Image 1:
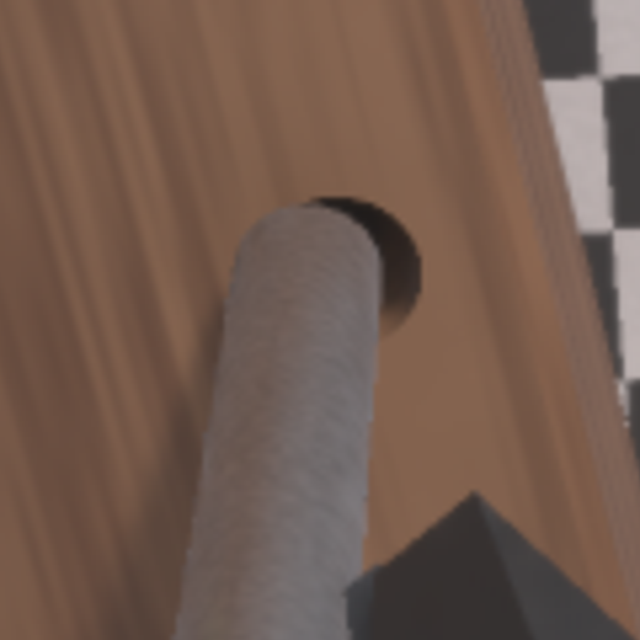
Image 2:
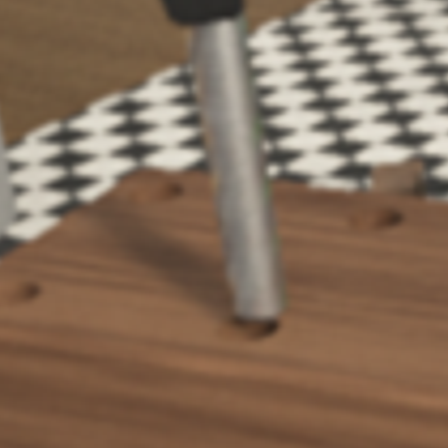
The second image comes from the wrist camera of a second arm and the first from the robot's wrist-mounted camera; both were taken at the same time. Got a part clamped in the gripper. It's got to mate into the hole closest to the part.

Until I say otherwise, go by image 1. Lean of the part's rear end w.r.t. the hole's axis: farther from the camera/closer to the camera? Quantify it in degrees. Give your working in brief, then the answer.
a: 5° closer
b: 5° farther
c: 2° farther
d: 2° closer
If it were straight, the part would be seen about 26° from end-on
It's seen about 28° from end-on
Its rear end leans 28 - 26 = 2° farther from the camera, so its leading end points closer to the camera
Answer: c
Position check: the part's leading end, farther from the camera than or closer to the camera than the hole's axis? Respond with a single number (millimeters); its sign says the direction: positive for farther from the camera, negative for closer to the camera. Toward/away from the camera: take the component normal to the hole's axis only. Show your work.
Image 1: leading end at (309, 260), hole at (338, 274)
Image 2: leading end at (262, 315), hole at (247, 328)
Let g be the gap along the axis, d the offset away from image 1's camera, and s the offset to the right in image 1
s ≈ -1.4 mm
In image 1 it looks -0.6 mm out along the axis: 0.44 g + 0.9 d + 0.01 s = -0.6
In image 2 it looks 1.3 mm out along the axis: 0.9 g + 0.33 d - 0.28 s = 1.3
Solving: g = 1.5 mm, d = -1.4 mm
Answer: -1.4
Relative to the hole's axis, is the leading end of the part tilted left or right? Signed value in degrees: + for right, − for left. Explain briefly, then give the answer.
Leading end at (309, 260)
30 mm back along its center line: (267, 626)
If it were straight, that would be at (291, 608)
The difference has a component of 23.2 px left
At about 25.93 px/mm, that's 23.2 / 25.93 = 0.9 mm
Its rear end leans asin(0.9 / 30) = 2° that way, so its leading end points right
Answer: +2
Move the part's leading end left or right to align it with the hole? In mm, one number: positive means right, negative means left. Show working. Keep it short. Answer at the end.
Leading end at (309, 260), hole at (338, 274)
Gap along the axis ≈ 1.5 mm
Pushed straight in, it lands at (309, 246)
Its miss has a component of 29.9 px left
Scale that way ≈ 21.03 px/mm
Offset = 29.9 / 21.03 = 1.4 mm
Answer: +1.4
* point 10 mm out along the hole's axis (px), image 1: (335, 374)
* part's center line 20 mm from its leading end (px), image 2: (237, 162)
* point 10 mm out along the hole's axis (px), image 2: (235, 254)
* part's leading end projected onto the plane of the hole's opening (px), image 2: (263, 326)
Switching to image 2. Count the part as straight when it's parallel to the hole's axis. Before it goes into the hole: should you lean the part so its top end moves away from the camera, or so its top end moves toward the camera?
toward
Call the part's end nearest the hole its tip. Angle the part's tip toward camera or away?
away
